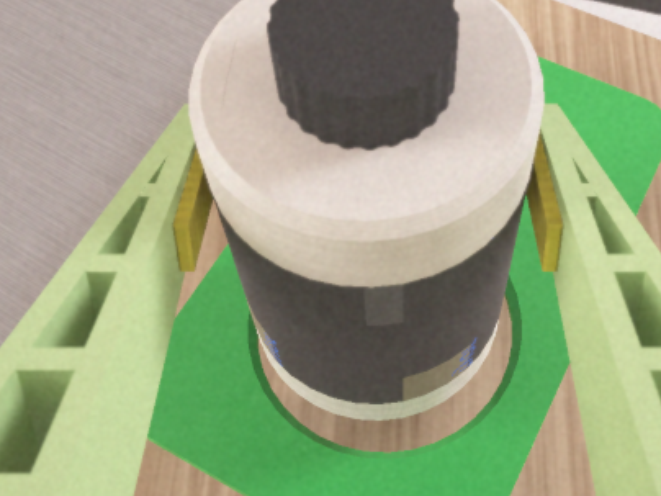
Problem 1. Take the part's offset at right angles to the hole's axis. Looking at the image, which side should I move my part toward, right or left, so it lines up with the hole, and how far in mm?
Right, 1 mm
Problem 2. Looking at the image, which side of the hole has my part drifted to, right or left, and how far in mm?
Left, 1 mm
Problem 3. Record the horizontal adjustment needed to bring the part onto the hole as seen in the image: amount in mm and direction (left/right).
1 mm right
